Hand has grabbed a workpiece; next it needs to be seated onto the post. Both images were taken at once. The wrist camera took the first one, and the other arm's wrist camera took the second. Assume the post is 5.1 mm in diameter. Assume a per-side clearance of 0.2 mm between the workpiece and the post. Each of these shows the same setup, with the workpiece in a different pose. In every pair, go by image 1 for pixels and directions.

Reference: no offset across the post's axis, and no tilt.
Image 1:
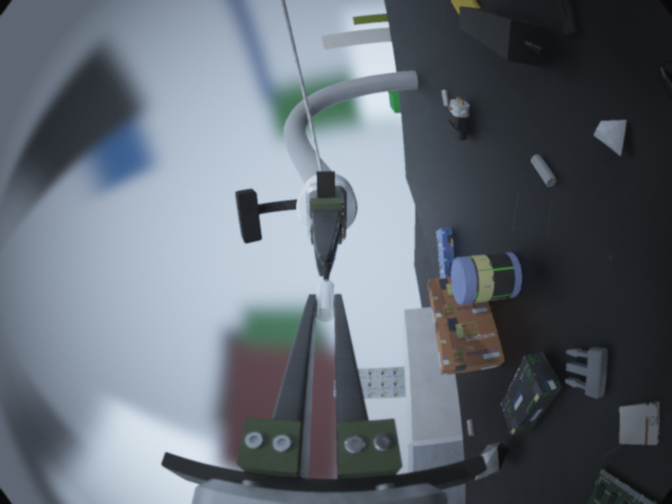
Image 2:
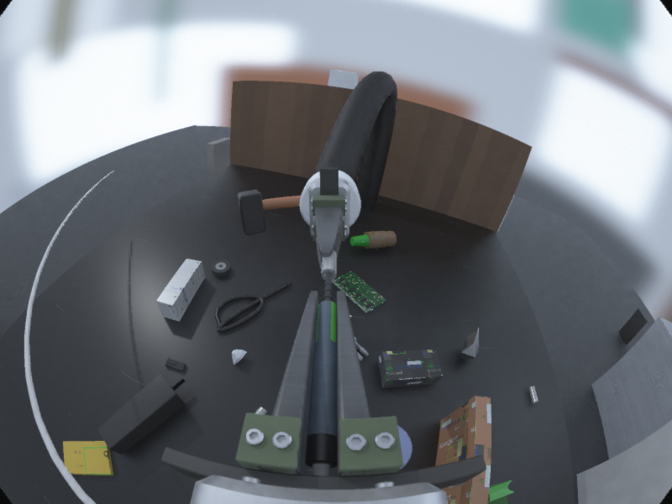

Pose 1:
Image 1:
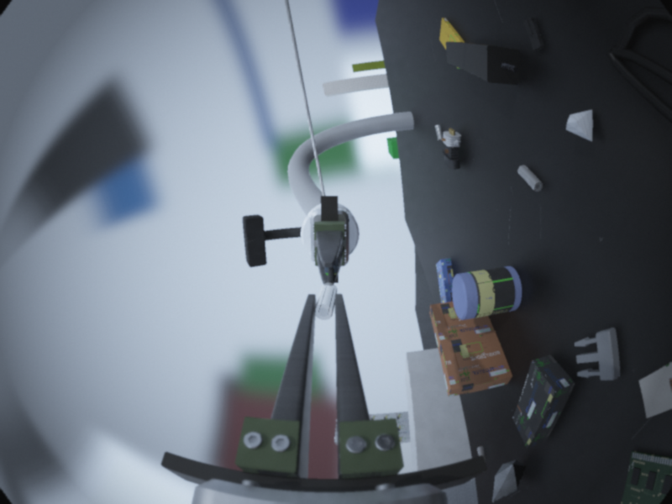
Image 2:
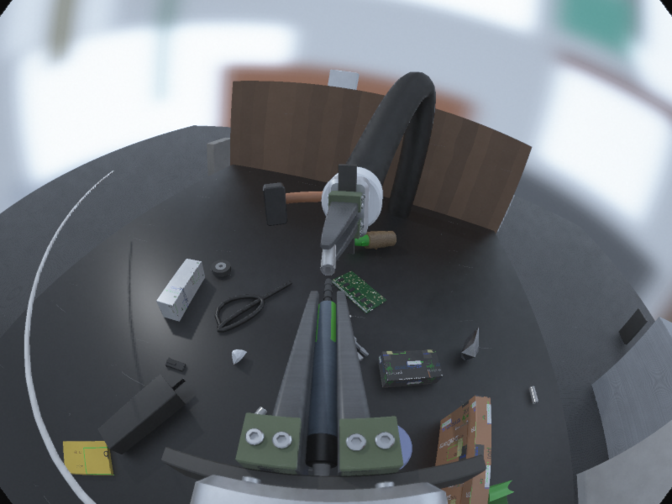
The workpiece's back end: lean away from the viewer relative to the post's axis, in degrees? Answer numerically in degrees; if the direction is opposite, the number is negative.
1
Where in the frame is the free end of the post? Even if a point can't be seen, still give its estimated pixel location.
(331, 283)

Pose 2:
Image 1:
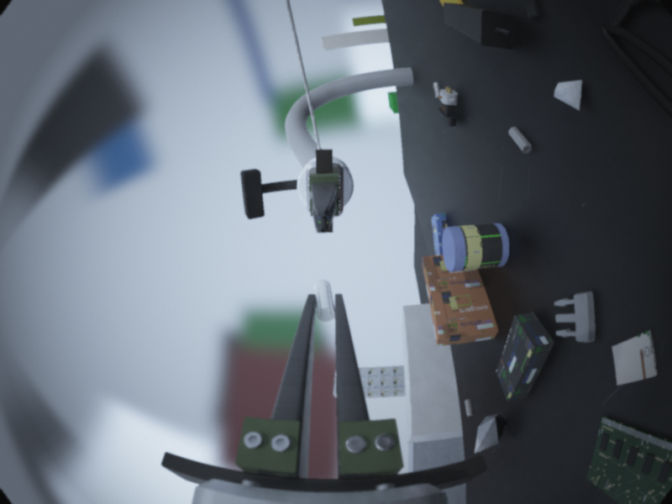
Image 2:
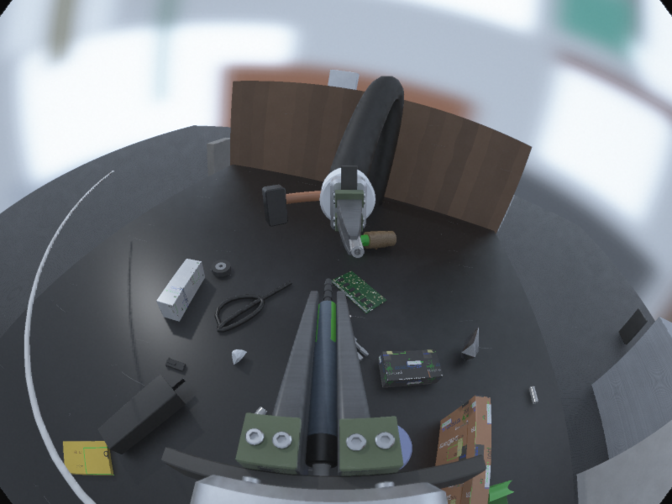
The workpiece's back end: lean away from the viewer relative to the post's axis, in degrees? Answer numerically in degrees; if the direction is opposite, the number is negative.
-1
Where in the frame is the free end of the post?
(323, 230)

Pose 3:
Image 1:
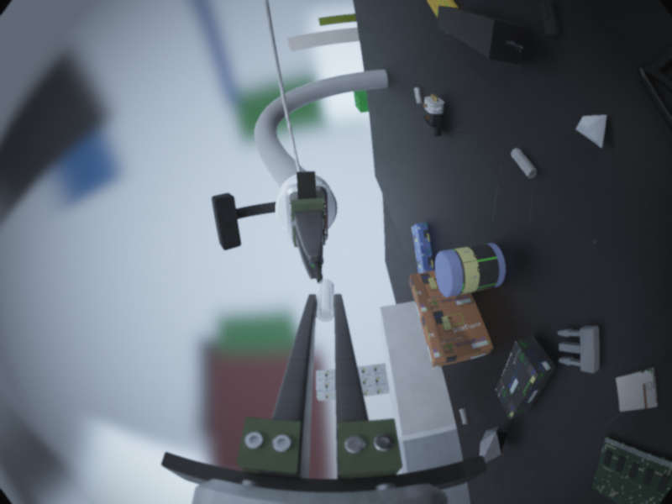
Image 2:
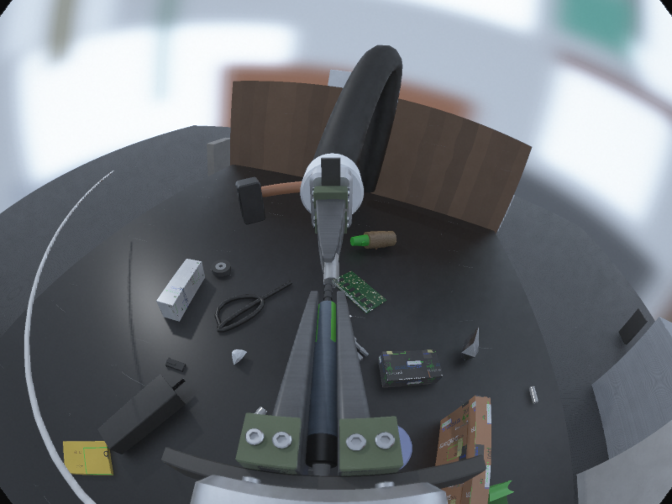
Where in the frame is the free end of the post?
(320, 281)
